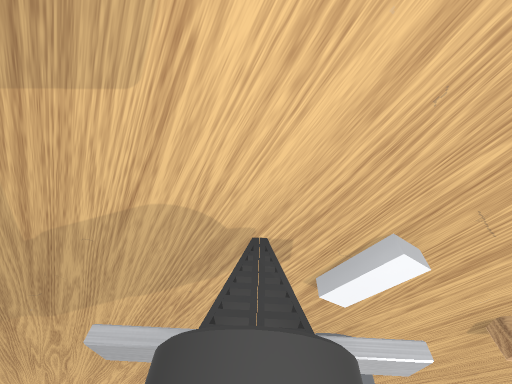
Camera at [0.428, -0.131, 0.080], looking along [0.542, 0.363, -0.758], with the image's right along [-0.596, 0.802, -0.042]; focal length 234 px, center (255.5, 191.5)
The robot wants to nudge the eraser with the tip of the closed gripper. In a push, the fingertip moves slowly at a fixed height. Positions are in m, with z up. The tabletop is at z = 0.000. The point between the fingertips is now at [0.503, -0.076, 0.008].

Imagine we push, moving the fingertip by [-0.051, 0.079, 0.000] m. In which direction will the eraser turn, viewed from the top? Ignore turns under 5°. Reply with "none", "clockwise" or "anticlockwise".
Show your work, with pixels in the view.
The push goes from [259, 240] to [449, 254].
In the view, it goes mostly right.
The center of mass is at [366, 274]. Projected to the push's height, it's at [367, 278].
The push's line passes above the center of mass.
Pushing right, above the center of mass, turns it clockwise.
Answer: clockwise

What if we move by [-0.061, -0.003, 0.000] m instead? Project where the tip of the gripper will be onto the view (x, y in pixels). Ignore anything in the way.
[360, 152]

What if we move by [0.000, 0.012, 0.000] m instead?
[277, 249]
